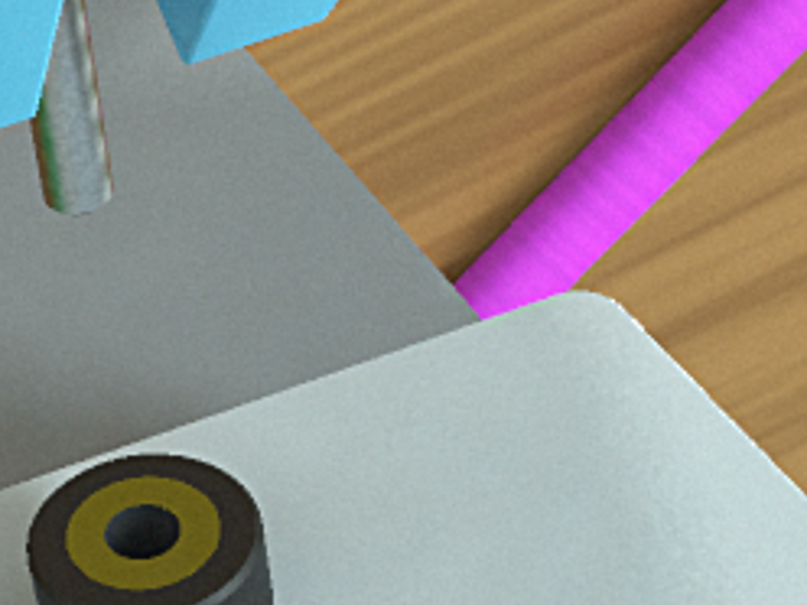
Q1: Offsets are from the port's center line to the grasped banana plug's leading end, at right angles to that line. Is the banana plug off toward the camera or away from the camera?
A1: away from the camera
